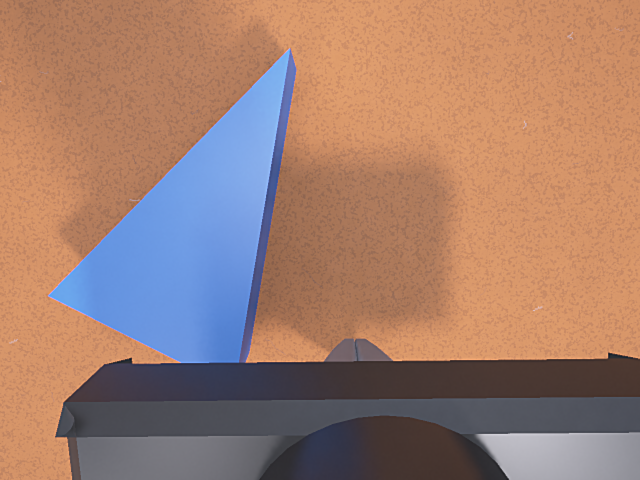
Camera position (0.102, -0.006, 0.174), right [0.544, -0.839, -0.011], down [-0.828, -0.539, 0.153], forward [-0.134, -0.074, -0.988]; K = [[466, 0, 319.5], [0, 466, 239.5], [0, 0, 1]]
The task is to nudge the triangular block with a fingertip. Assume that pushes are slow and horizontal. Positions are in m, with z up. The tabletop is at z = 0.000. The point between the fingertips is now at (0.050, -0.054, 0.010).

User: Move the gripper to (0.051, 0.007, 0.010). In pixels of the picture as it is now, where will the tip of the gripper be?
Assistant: (217, 267)

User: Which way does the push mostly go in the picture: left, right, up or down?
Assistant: left

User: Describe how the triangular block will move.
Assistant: It slides, and turns clockwise by about 20° (seen from above).

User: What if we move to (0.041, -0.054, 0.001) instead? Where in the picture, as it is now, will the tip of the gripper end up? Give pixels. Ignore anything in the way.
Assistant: (340, 368)

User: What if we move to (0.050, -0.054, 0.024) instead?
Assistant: (357, 374)

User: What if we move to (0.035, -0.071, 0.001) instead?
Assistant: (370, 402)
